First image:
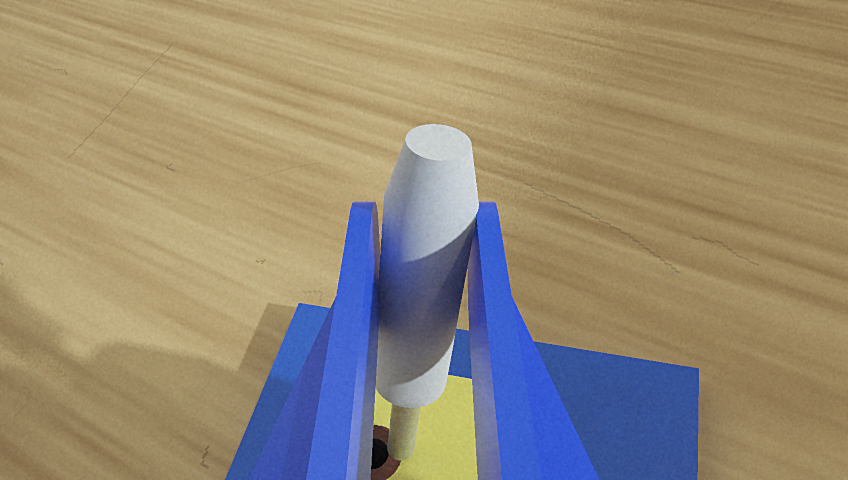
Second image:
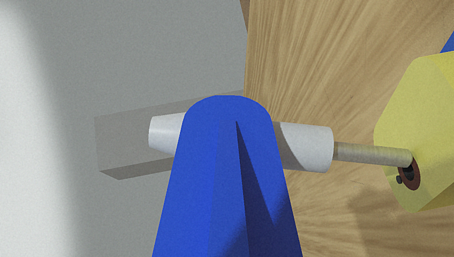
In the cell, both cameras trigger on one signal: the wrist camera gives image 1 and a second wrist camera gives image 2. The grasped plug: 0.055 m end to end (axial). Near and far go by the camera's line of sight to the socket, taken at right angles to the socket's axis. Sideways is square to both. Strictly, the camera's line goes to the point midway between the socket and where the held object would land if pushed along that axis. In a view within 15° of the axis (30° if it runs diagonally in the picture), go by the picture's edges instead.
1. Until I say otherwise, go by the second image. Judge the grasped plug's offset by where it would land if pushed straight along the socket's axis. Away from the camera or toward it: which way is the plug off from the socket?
toward

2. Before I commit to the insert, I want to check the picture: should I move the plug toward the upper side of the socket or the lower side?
Move it toward the lower side in the picture.

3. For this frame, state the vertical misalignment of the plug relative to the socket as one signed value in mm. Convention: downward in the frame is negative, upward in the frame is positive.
+2.4 mm

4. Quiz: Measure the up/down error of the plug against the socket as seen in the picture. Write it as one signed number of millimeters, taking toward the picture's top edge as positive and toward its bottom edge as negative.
+2.4 mm

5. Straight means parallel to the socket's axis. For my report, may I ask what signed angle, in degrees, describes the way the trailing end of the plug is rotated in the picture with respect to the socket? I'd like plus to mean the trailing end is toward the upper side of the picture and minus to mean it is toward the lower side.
+16°

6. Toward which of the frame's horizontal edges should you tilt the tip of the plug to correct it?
Toward the top edge
